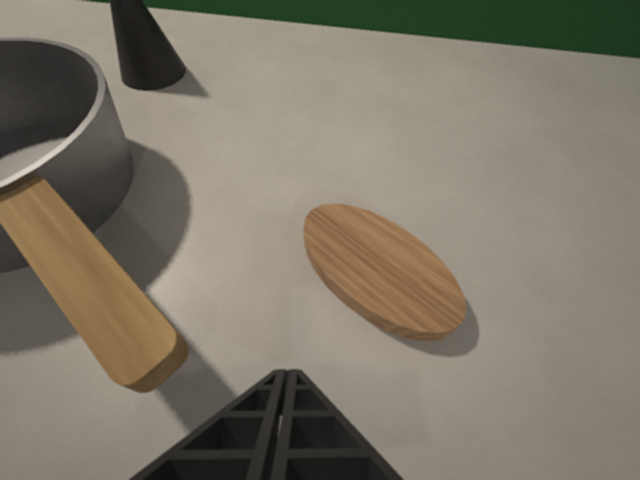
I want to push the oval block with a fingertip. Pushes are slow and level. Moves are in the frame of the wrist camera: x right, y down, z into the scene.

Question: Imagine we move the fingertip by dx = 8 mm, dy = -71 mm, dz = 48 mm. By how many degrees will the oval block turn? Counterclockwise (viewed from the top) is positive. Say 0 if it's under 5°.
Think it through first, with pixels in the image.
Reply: The push goes from (287, 375) to (309, 218).
In the image, it goes mostly up.
The center of mass is at (377, 266).
The push's line passes left of the center of mass.
Pushing up, left of the center of mass, turns it clockwise.
Answer: -17

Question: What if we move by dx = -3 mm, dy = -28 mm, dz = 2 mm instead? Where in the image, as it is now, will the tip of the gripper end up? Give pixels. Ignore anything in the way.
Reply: (281, 310)

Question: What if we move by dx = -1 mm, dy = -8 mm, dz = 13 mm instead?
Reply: (289, 347)

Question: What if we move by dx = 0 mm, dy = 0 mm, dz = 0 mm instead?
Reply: (287, 375)

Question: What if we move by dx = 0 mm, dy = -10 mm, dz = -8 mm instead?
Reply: (285, 359)
